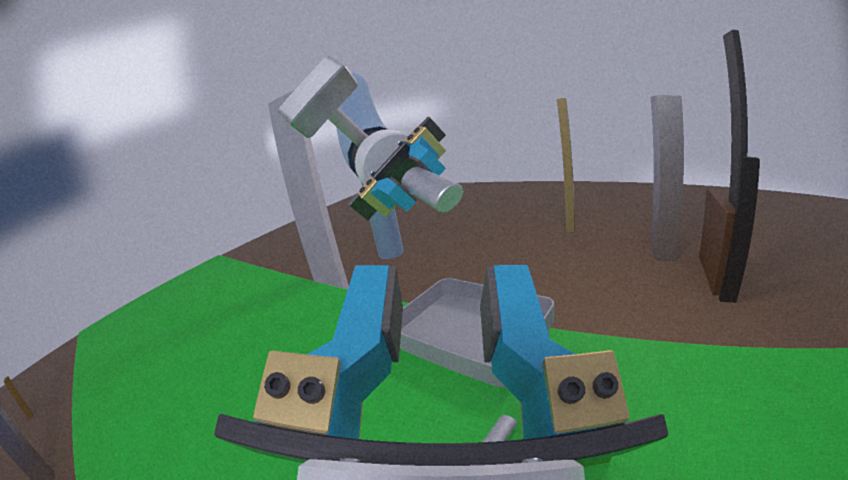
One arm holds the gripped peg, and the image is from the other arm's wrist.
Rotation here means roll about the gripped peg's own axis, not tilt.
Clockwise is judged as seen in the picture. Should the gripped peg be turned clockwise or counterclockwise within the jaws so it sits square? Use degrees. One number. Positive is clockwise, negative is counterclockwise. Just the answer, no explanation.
-4

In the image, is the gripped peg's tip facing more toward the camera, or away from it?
Toward

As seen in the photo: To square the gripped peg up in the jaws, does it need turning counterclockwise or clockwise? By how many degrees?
Counterclockwise, 4°
